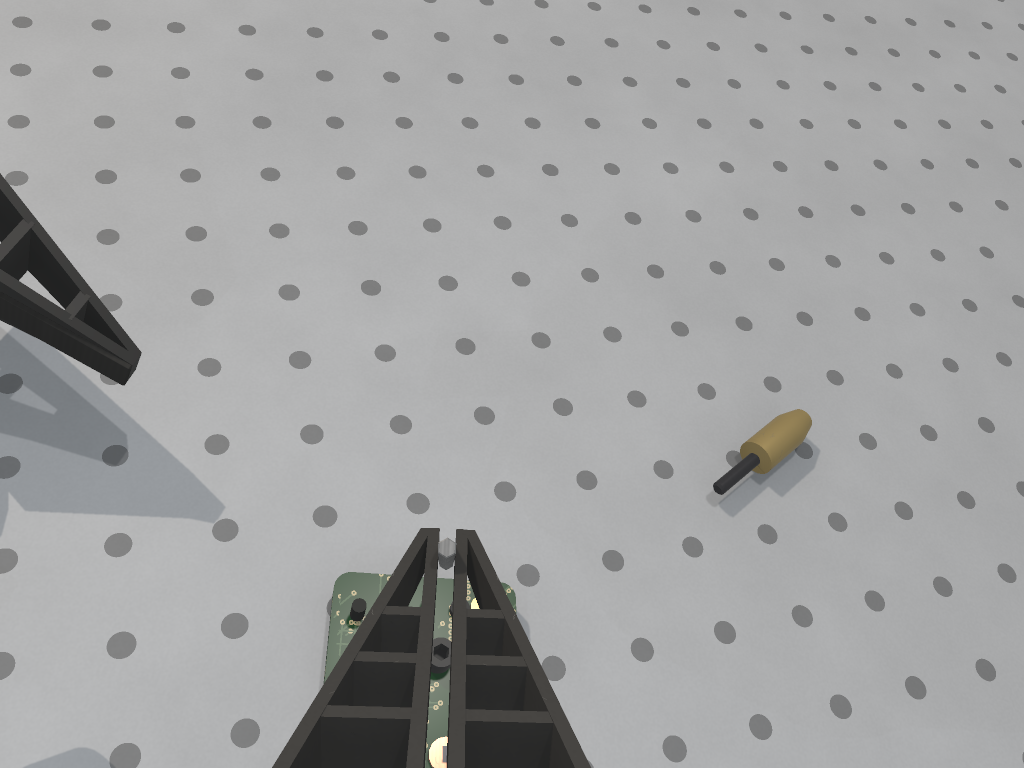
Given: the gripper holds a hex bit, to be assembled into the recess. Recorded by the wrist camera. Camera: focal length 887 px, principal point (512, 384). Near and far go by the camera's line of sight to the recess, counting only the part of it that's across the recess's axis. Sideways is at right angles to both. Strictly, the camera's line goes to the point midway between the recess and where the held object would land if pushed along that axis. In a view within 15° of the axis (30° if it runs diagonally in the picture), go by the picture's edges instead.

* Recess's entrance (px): (441, 652)
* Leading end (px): (446, 562)
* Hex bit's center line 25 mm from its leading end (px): (446, 557)
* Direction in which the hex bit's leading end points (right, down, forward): [-0.07, 0.24, 0.97]
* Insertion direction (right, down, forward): [-0.22, 0.54, 0.81]
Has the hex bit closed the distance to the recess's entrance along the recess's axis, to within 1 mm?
No
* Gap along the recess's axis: 9.8 mm
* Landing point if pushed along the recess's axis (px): (439, 578)
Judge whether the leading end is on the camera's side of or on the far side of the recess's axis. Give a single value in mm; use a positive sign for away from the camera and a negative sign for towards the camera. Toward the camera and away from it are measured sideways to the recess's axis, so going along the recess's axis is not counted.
+15.6
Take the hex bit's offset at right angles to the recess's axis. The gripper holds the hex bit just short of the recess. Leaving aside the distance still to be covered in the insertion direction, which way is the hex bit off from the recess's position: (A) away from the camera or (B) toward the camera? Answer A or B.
A
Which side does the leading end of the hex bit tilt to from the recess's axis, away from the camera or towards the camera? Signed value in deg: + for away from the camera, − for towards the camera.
+21.6
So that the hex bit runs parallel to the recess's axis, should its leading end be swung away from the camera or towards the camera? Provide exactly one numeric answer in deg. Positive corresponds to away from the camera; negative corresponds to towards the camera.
-21.6
